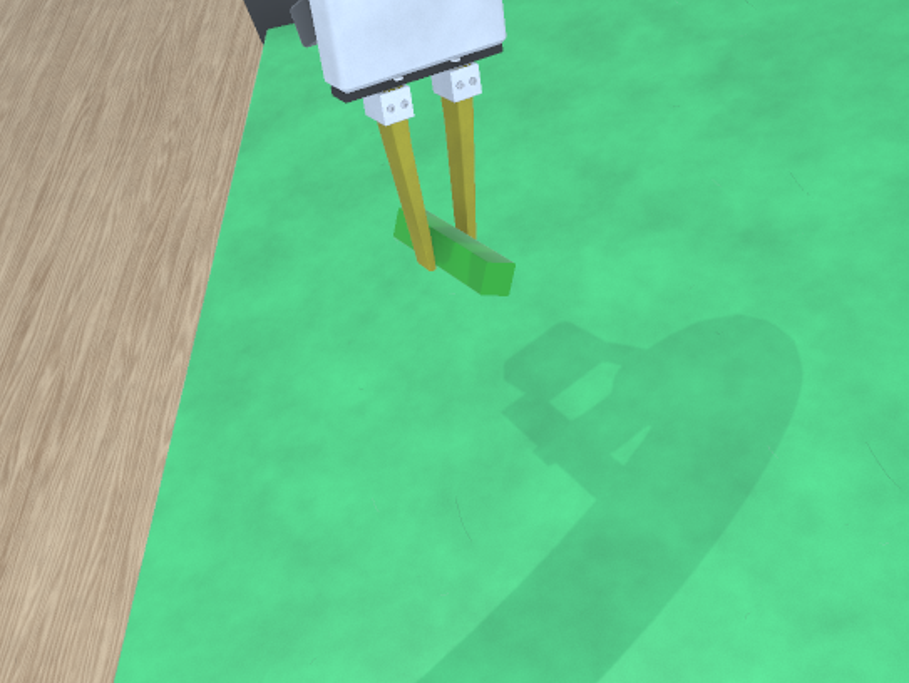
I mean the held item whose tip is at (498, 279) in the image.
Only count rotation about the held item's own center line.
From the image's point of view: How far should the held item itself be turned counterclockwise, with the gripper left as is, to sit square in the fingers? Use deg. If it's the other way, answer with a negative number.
22.5
